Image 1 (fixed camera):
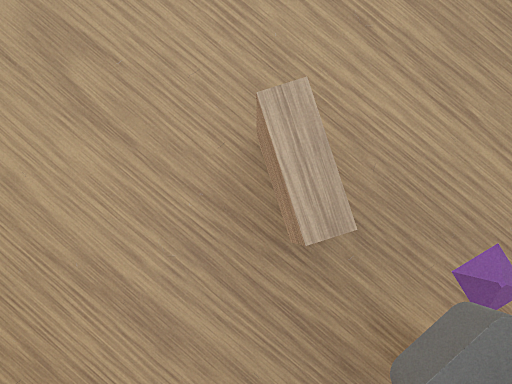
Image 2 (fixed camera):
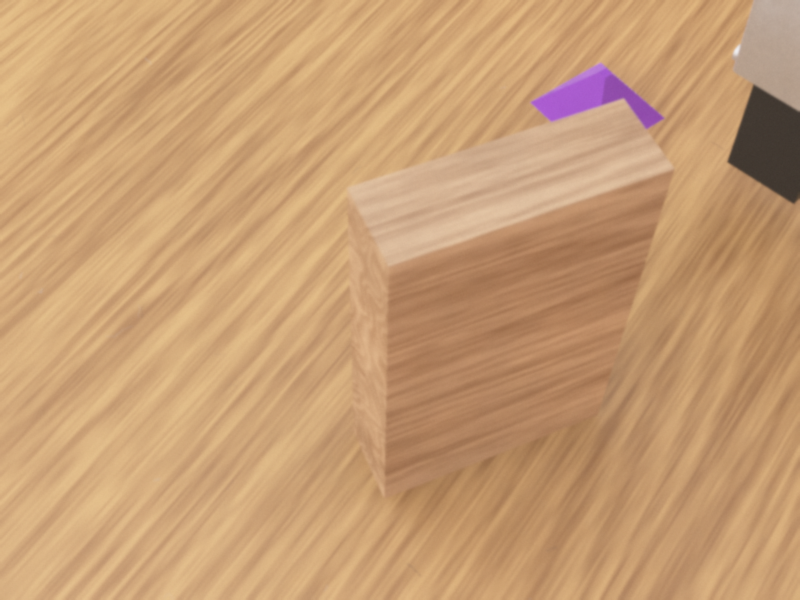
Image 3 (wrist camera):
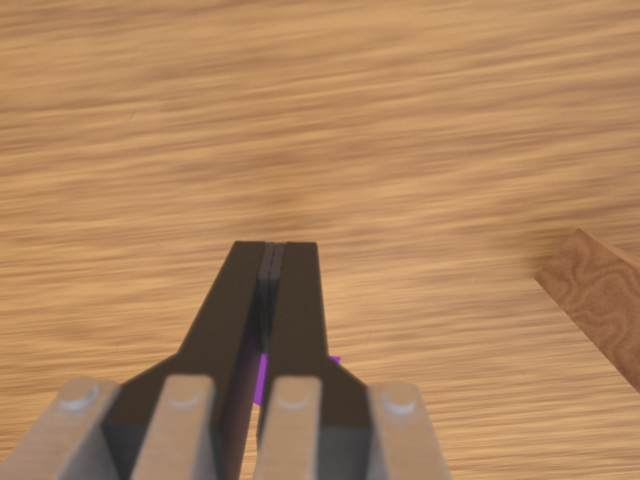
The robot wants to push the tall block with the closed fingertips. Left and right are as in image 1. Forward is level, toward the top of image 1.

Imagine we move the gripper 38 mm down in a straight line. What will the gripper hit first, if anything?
The table
